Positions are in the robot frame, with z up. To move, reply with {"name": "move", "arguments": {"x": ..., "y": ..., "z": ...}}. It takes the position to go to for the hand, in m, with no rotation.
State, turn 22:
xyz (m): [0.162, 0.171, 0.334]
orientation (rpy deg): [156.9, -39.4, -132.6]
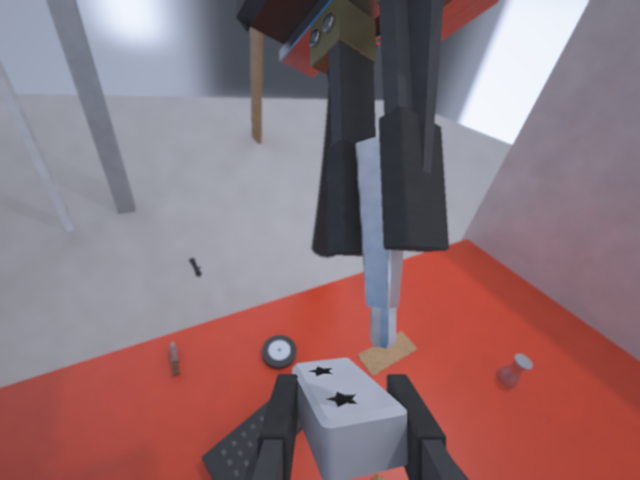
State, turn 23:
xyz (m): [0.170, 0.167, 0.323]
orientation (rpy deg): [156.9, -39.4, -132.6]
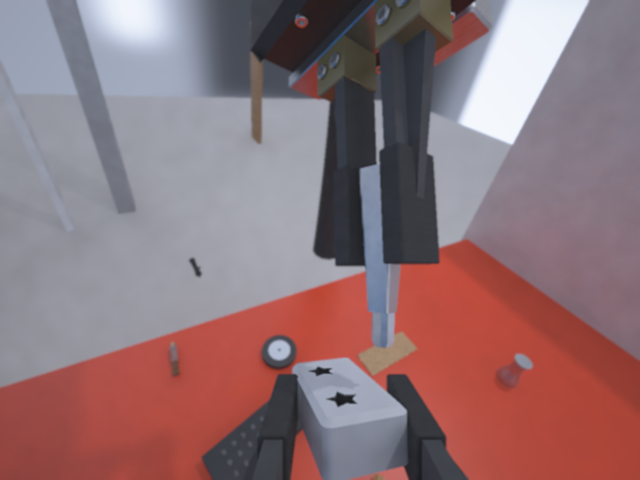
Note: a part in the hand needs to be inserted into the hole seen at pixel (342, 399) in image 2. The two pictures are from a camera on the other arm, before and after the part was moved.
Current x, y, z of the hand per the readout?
[0.170, 0.167, 0.323]
